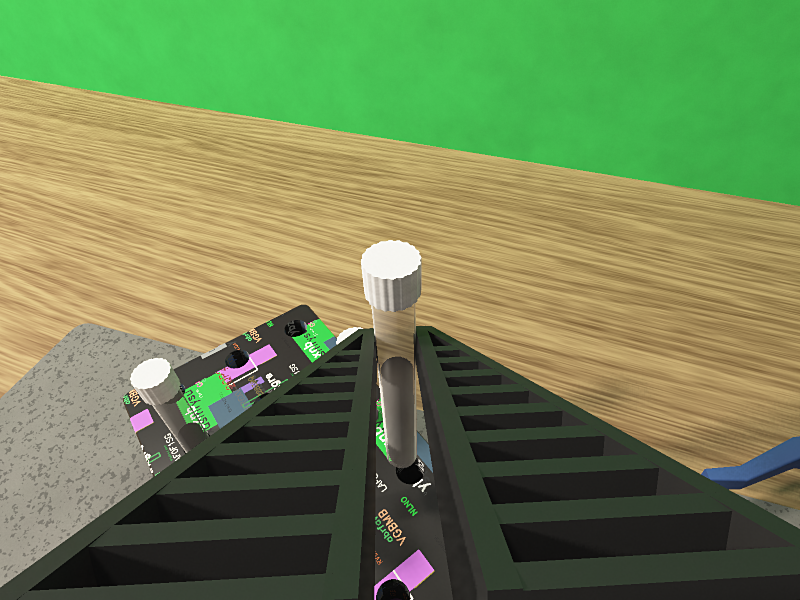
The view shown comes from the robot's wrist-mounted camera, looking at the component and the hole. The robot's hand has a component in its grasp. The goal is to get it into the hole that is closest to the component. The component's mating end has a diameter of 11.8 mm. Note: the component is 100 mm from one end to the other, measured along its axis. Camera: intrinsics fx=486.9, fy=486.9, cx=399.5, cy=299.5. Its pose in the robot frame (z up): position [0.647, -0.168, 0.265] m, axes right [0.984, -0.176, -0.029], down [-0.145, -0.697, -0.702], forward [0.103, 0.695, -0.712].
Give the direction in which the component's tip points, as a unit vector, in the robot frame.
[0.00, 0.00, -1.00]

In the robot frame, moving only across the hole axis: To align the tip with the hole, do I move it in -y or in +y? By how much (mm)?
+y, 6 mm

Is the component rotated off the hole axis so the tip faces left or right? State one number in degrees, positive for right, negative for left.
0

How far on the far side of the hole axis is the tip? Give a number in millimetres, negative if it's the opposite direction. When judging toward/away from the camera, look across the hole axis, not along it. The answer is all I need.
-7

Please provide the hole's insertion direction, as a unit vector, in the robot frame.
[0.00, 0.00, -1.00]

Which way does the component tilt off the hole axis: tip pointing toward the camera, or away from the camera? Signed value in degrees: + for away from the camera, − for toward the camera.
0

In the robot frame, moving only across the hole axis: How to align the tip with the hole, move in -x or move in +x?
+x
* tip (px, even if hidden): (401, 454)
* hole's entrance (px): (410, 470)
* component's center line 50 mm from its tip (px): (397, 379)
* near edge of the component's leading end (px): (402, 467)
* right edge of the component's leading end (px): (415, 454)
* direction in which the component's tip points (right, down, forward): [0.03, 0.70, 0.71]
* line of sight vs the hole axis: 25°
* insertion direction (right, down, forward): [0.03, 0.70, 0.71]
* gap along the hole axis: 28 mm
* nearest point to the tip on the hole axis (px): (409, 438)
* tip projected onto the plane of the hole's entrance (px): (403, 485)
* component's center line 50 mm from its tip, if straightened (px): (397, 379)
